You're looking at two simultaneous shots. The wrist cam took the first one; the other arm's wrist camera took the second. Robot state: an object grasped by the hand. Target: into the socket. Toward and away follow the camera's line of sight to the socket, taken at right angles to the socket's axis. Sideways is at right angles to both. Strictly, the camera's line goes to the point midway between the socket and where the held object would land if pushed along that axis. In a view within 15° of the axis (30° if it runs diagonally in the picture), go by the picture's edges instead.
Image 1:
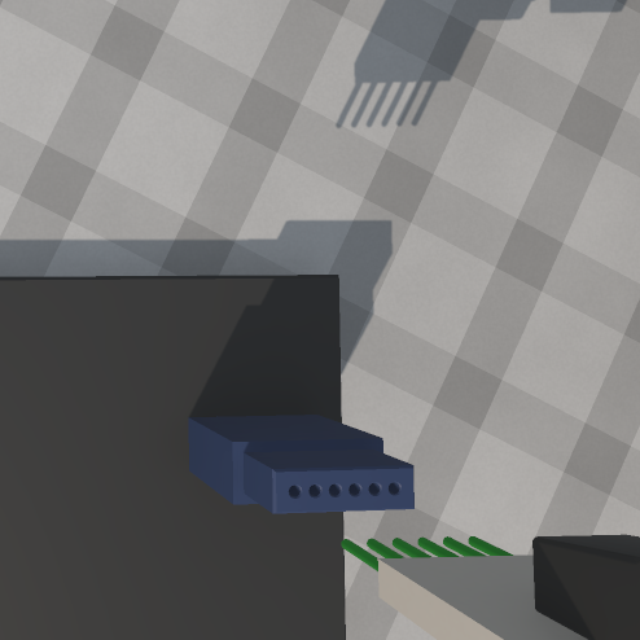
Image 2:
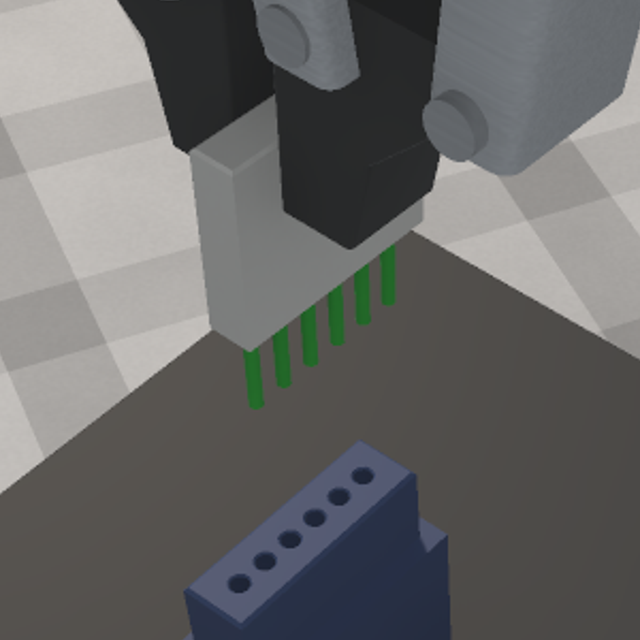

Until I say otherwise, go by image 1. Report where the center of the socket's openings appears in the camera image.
(345, 490)

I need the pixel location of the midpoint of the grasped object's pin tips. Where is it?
(409, 542)

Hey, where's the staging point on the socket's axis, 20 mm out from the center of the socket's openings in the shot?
(446, 542)

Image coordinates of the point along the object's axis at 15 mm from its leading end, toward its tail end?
(513, 601)

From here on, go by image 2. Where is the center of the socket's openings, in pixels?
(302, 528)

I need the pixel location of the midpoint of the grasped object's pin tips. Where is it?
(324, 351)

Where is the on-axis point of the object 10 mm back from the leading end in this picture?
(319, 265)

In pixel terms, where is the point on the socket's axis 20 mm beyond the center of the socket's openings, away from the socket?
(284, 382)

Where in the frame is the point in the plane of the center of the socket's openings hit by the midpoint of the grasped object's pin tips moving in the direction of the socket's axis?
(339, 497)

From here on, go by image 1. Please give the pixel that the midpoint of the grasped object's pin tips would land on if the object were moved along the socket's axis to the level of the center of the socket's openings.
(316, 490)

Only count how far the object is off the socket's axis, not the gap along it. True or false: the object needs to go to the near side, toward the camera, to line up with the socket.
False

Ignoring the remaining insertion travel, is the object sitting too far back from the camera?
No.

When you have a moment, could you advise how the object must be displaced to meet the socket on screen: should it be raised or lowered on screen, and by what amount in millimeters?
Raised, 2.4 mm

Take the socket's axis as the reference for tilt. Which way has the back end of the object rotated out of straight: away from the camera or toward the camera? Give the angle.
Toward the camera, 2°

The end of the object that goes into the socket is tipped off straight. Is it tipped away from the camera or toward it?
away

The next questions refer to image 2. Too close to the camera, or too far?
Too far.

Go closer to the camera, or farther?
Closer.
